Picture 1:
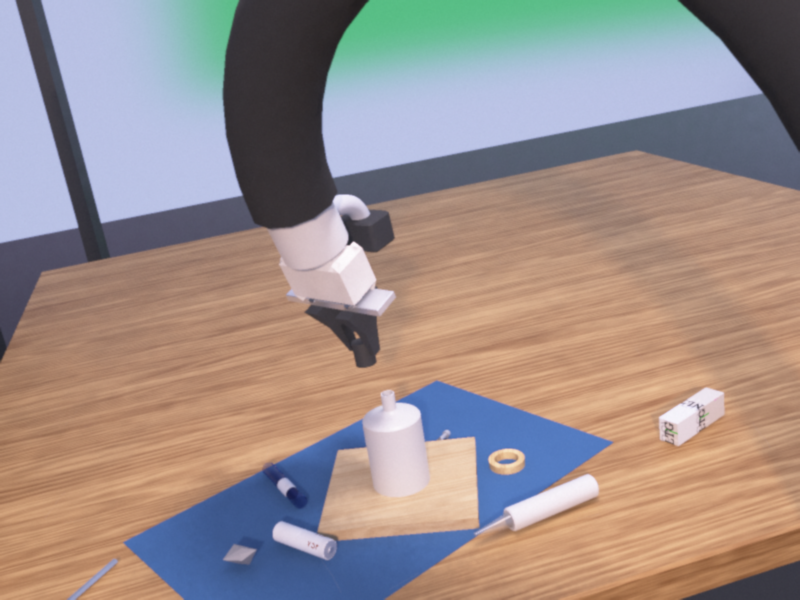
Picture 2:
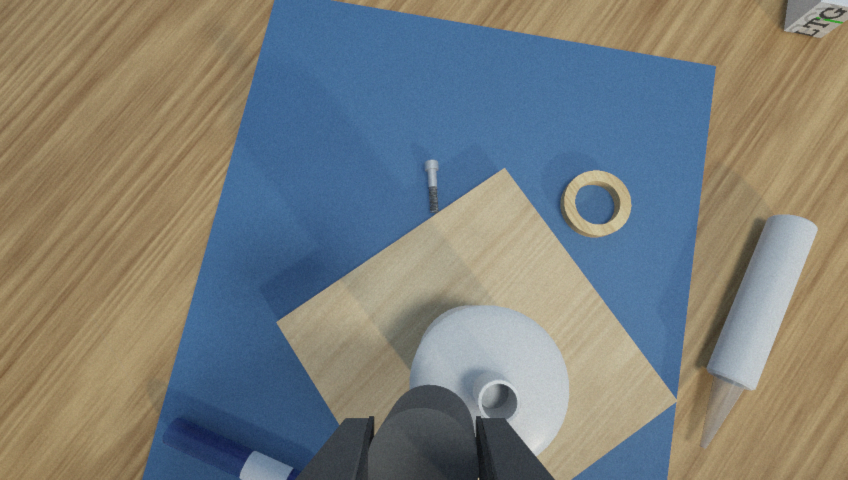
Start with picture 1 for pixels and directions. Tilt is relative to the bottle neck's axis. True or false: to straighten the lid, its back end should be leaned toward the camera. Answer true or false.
true
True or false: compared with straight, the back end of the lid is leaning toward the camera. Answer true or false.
false
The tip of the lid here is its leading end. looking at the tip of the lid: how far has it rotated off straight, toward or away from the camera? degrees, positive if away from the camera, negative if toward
-2°
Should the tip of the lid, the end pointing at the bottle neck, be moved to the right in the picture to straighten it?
No
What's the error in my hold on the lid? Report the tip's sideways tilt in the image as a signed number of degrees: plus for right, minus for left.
2°
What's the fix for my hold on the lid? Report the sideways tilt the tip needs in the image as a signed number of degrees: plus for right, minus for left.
-2°
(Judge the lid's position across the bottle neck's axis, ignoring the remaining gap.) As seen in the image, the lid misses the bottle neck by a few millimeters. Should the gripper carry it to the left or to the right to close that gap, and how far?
To the right, 11.6 mm
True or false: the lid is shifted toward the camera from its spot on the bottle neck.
False
